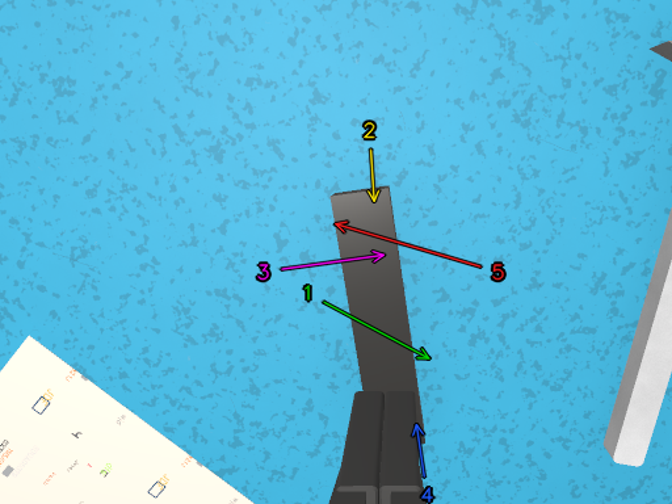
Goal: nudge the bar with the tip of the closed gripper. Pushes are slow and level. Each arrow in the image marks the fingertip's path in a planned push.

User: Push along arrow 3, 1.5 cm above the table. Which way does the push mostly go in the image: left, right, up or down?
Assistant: right

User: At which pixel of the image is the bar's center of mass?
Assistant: (380, 320)

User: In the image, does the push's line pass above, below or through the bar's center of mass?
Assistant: Above it

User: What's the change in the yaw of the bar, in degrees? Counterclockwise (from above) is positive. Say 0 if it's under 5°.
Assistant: -22
